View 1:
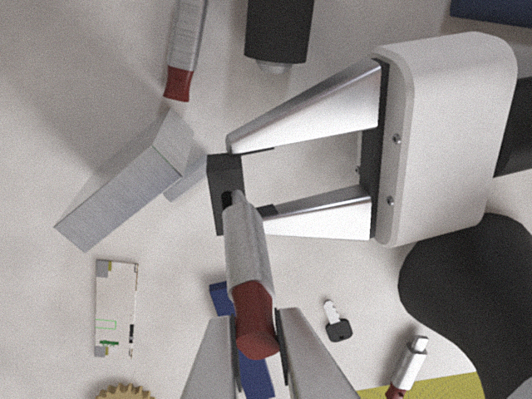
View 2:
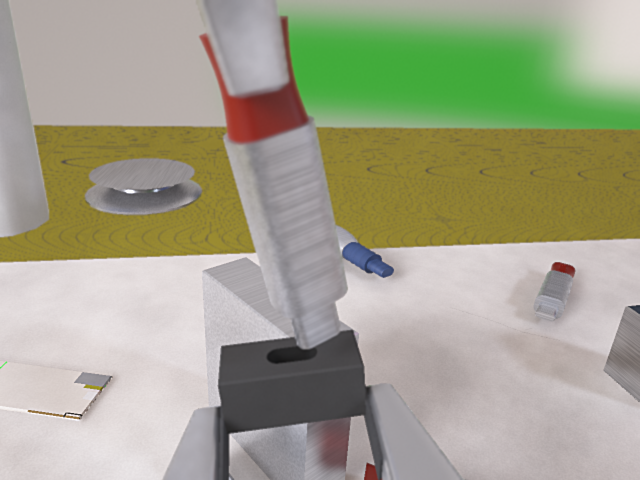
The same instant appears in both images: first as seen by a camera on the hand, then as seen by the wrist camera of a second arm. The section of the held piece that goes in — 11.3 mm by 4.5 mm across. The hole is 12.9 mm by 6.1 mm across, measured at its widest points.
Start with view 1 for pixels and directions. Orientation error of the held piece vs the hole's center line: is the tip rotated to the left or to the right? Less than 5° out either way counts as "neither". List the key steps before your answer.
Tip at (240, 198)
50 mm back along its center line: (251, 293)
If it were straight, that would be at (245, 280)
The difference has a component of 6.1 px to the right
At about 3.03 px/mm, that's 6.1 / 3.03 = 2.0 mm
Its back end leans asin(2.0 / 50) = 2° that way, so its tip points to the left
So: neither

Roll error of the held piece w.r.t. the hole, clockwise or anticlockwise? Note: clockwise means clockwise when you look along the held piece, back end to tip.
anticlockwise

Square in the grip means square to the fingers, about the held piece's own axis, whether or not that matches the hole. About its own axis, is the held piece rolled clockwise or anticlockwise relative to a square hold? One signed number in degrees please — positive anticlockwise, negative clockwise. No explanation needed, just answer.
22

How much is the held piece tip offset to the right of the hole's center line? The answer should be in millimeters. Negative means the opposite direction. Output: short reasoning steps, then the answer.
Tip at (240, 198), hole at (228, 202)
Gap along the axis ≈ 8.4 mm
Pushed straight in, it lands at (239, 188)
Its miss has a component of 11.8 px to the right
Scale that way ≈ 2.26 px/mm
Offset = 11.8 / 2.26 = 5.2 mm
So: 5.2

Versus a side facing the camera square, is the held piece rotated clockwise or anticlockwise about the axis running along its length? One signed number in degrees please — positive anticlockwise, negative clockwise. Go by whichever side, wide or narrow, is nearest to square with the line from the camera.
22

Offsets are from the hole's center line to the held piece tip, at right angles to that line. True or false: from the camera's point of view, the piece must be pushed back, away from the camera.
True

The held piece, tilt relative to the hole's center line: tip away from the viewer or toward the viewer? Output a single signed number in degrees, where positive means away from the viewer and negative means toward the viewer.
-7
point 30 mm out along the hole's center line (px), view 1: (229, 244)
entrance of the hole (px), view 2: (291, 354)
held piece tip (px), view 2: (319, 336)
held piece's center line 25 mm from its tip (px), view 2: (297, 246)
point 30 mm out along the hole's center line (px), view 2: (280, 248)
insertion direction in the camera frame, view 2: [0.06, 0.90, 0.44]
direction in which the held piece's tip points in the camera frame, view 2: [0.19, 0.86, 0.47]
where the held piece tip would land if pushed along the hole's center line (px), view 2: (321, 365)
